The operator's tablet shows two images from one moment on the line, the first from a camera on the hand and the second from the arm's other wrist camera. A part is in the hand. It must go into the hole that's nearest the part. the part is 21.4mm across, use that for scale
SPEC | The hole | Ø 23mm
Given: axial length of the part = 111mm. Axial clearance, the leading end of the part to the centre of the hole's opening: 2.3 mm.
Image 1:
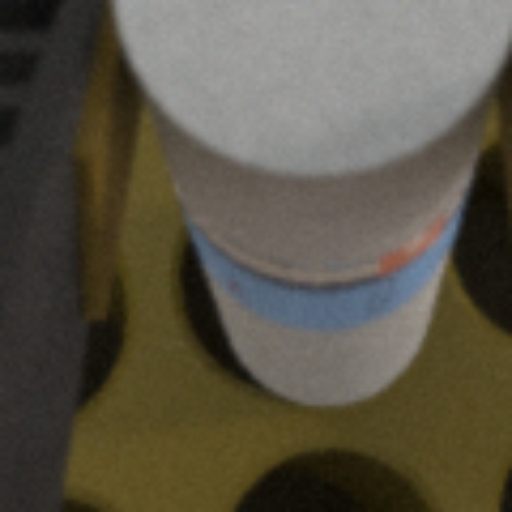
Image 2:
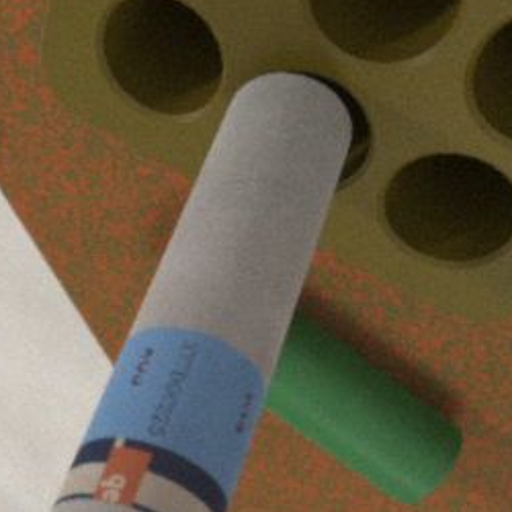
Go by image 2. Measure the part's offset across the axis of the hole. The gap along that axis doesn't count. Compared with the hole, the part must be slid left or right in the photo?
Right

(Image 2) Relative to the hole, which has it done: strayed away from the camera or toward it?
toward

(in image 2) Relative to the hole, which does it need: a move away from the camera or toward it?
away

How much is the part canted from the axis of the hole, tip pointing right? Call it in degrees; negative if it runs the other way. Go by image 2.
-6

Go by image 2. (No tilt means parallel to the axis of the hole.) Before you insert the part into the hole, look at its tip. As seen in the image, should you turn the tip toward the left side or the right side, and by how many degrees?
The right side, 6 degrees

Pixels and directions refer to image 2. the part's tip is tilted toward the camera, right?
yes

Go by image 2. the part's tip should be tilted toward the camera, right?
no

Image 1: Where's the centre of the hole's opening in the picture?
(291, 274)

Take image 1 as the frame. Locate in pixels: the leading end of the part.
(326, 296)

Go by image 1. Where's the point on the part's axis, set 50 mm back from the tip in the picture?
(323, 199)

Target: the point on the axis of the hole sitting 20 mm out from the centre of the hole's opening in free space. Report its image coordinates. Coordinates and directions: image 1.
(308, 244)

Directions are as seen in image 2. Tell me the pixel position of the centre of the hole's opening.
(303, 136)

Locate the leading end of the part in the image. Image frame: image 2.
(290, 123)

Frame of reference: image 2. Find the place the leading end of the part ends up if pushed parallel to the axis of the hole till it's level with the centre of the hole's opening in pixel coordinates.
(294, 115)

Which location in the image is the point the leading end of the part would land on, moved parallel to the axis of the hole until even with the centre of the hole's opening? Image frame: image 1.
(324, 299)

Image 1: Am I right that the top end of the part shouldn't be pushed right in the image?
No

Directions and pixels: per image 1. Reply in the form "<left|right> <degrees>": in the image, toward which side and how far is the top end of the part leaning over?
left 6

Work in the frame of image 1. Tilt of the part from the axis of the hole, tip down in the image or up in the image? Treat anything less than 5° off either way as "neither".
neither

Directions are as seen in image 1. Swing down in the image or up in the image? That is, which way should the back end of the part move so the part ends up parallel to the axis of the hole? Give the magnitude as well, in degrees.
down, 1°
